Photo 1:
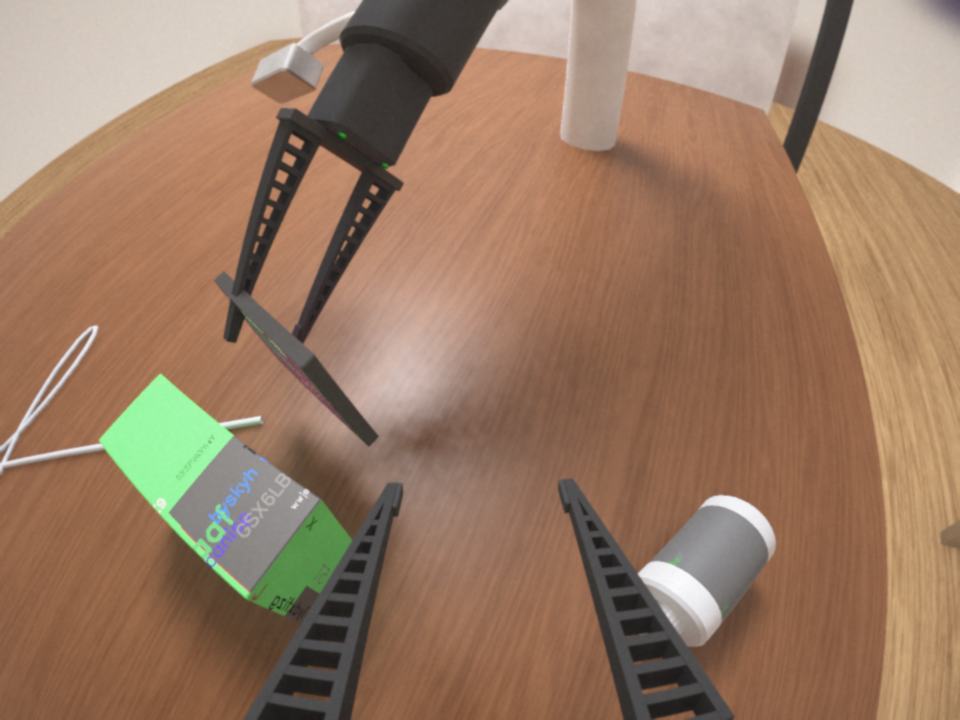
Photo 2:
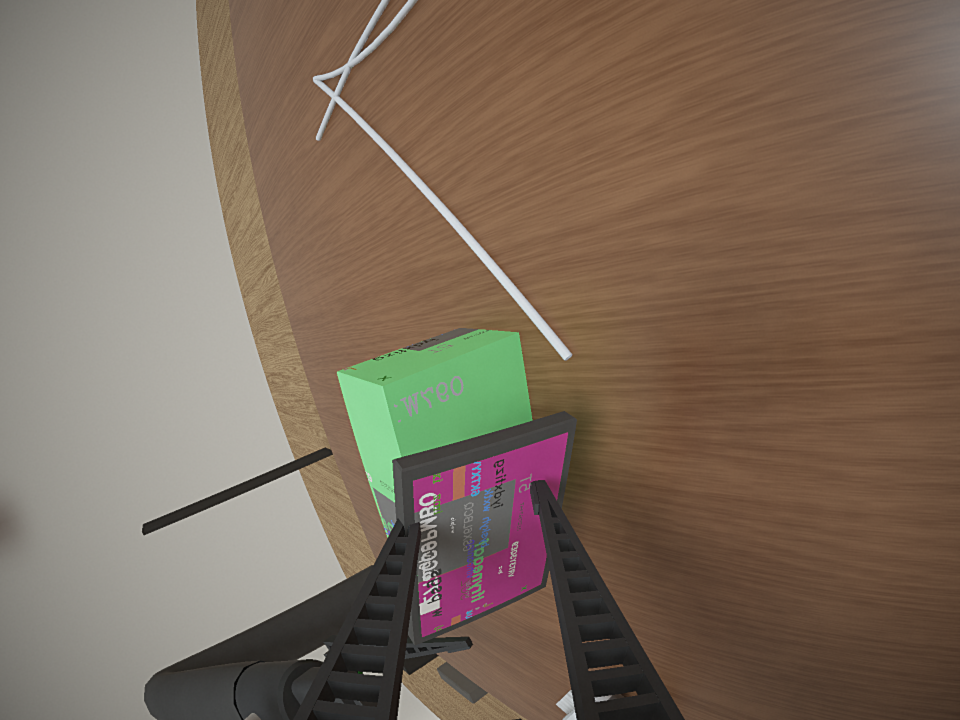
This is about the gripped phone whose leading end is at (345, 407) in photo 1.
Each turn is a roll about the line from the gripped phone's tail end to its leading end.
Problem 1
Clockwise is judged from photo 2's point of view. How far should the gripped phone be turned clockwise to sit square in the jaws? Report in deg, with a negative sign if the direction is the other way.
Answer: 31
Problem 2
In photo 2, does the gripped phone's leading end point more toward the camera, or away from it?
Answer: away
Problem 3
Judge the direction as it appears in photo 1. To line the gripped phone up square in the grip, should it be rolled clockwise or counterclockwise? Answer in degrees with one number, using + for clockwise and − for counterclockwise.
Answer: -31
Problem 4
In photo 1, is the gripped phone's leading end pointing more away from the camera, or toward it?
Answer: toward
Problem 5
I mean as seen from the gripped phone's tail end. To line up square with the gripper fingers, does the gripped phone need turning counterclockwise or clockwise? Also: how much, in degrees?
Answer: clockwise, 31 degrees
